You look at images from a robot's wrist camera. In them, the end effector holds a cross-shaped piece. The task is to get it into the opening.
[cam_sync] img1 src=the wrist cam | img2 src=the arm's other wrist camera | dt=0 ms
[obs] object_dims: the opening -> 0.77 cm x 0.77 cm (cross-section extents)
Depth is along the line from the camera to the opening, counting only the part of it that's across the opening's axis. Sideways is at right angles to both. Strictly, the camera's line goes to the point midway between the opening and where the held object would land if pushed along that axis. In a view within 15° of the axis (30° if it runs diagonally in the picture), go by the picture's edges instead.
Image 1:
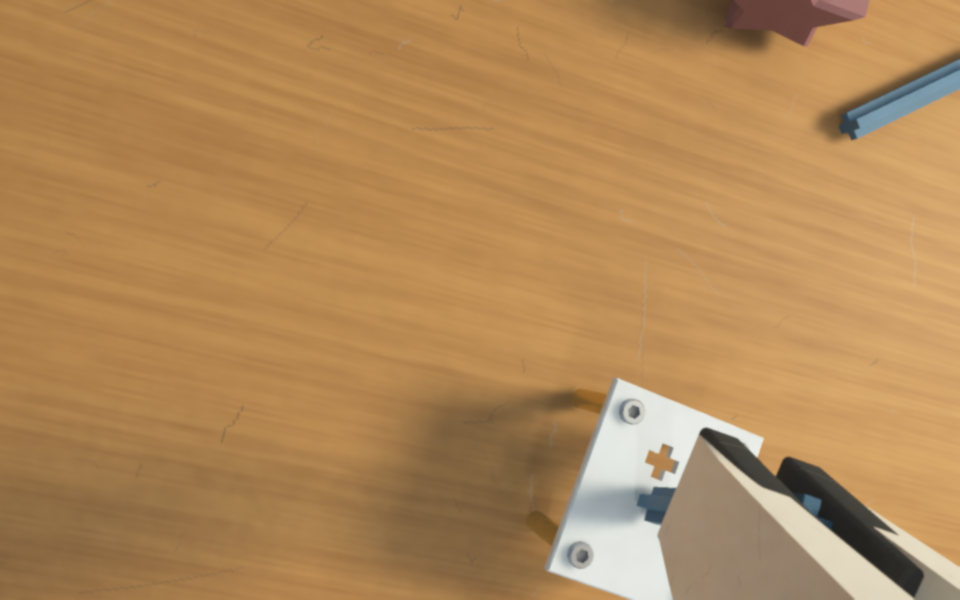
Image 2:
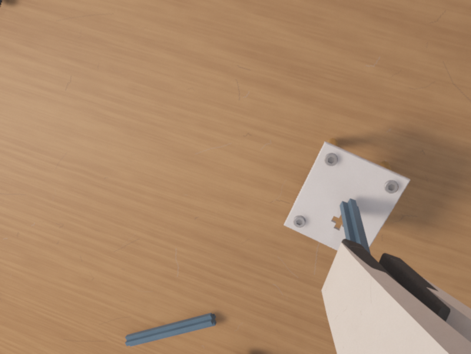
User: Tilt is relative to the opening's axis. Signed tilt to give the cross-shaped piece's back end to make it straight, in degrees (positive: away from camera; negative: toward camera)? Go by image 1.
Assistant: +10.2°

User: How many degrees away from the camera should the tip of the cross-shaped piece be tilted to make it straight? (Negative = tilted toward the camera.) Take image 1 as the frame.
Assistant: -10.2°

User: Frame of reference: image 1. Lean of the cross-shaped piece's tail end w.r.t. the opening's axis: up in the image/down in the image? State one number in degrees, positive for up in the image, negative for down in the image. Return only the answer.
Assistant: +6.7

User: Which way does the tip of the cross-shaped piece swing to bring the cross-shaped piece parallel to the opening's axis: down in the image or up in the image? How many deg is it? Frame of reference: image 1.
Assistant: up, 6.7°
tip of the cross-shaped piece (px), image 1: [654, 505]
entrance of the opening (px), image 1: [662, 462]
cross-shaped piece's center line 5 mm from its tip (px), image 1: [661, 506]
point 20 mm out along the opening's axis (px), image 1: [709, 479]
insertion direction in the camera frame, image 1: [-0.24, 0.02, 0.97]
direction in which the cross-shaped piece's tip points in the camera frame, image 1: [-0.12, 0.20, 0.97]
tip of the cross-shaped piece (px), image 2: [348, 205]
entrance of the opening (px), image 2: [340, 222]
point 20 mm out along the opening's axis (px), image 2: [340, 242]
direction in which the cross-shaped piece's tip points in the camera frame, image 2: [0.12, -0.47, 0.87]
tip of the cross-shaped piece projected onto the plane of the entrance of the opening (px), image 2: [348, 204]
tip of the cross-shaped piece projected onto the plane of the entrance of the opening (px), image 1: [650, 503]

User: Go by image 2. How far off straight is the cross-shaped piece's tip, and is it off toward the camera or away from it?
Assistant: 10.9°, toward the camera

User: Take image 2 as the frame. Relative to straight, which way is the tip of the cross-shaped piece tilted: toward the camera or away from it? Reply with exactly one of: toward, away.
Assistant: toward
